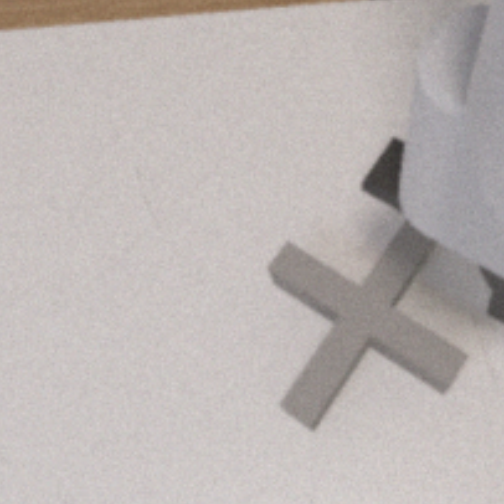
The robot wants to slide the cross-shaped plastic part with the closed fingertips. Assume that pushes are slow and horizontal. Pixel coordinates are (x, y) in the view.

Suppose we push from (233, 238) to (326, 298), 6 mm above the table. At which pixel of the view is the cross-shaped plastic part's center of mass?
(364, 317)

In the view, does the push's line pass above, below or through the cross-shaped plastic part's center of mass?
Through it

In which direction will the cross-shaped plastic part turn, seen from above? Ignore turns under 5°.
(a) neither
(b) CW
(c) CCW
a
